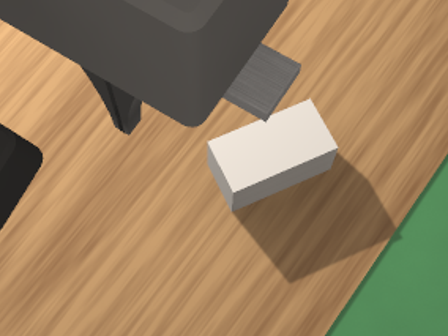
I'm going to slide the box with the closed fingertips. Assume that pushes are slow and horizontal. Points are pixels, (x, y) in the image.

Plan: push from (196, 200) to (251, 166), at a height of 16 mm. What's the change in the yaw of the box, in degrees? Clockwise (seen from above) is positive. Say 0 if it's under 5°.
0
